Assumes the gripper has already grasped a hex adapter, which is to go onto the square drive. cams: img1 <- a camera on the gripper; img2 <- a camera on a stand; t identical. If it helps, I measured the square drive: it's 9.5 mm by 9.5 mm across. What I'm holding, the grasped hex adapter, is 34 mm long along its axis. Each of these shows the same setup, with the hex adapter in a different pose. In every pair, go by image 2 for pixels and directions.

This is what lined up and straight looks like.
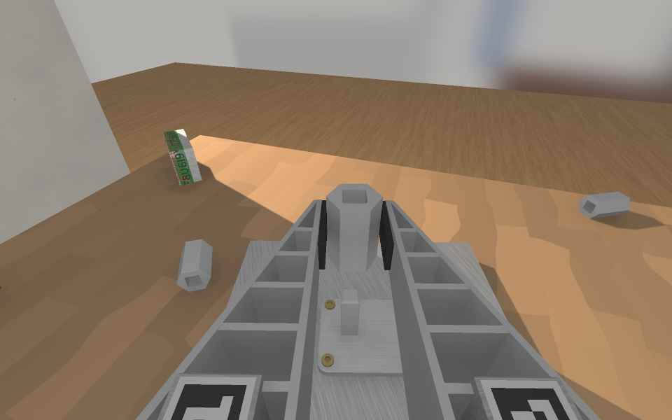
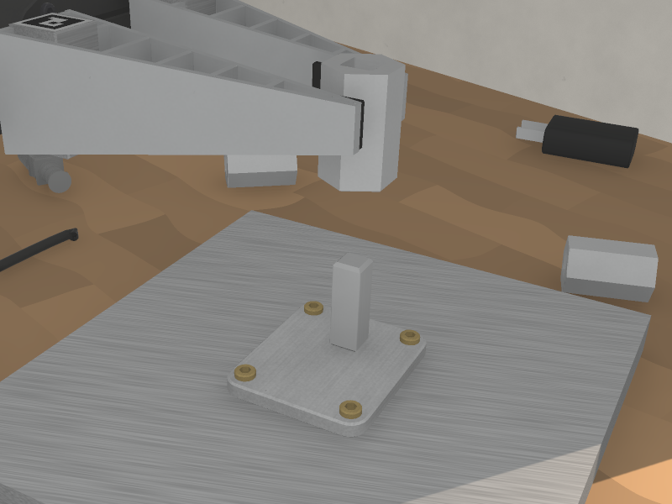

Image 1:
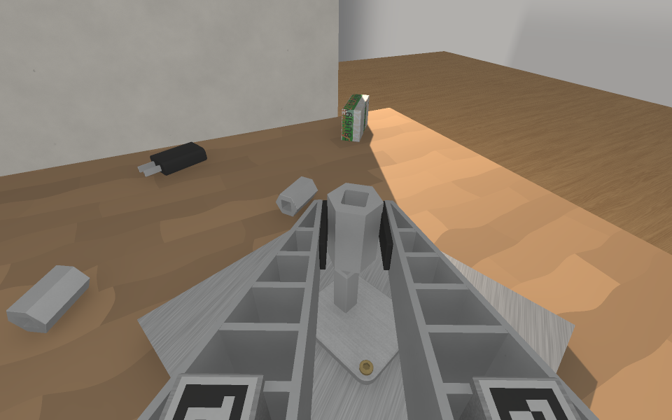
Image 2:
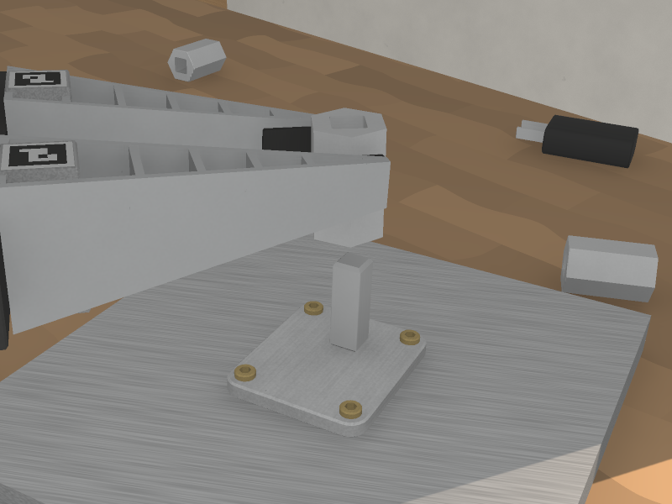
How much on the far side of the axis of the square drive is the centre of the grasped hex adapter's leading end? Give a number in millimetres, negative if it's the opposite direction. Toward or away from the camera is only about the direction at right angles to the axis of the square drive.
-2.7
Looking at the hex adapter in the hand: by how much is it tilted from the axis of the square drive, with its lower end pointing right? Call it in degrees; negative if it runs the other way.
2
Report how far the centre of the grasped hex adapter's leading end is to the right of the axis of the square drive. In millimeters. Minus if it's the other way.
-2.4
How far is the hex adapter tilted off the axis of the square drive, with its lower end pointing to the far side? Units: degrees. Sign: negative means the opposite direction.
1
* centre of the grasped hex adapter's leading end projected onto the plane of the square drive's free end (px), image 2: (345, 263)

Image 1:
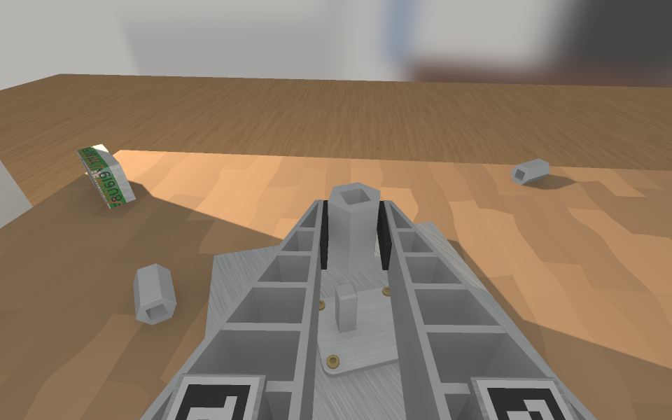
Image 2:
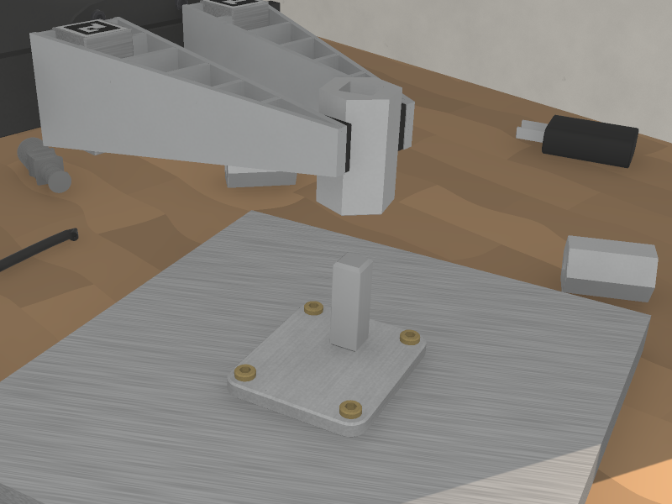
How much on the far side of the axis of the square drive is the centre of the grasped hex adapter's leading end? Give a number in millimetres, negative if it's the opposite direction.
-2.8
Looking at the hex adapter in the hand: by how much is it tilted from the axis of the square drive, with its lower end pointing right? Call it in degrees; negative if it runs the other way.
0
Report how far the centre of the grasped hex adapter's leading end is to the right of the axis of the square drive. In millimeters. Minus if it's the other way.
-0.3
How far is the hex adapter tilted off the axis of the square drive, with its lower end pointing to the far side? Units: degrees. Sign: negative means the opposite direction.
0
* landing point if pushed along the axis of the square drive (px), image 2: (352, 264)

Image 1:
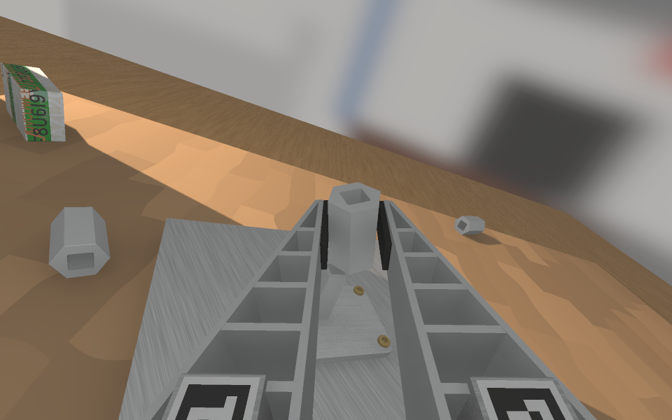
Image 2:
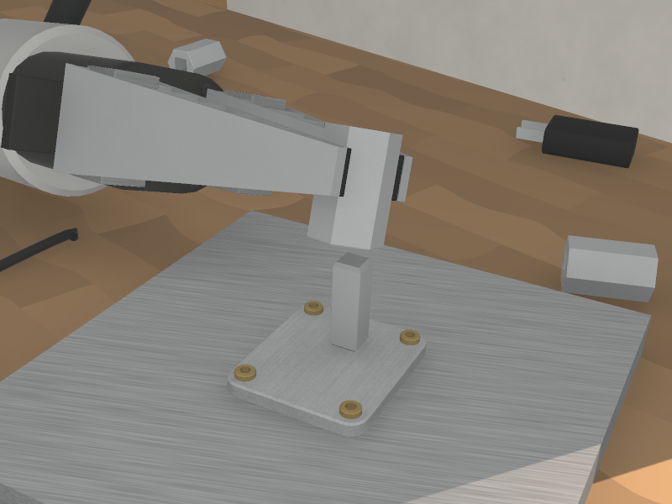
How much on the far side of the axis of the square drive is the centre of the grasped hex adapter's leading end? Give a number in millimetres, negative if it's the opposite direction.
-4.6
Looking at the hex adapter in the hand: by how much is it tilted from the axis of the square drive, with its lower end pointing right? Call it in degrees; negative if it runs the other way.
-7
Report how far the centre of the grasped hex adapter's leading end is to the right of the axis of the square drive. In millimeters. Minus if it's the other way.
-2.6
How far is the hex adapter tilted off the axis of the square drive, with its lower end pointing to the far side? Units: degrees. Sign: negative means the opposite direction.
-20
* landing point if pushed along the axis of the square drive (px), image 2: (344, 266)
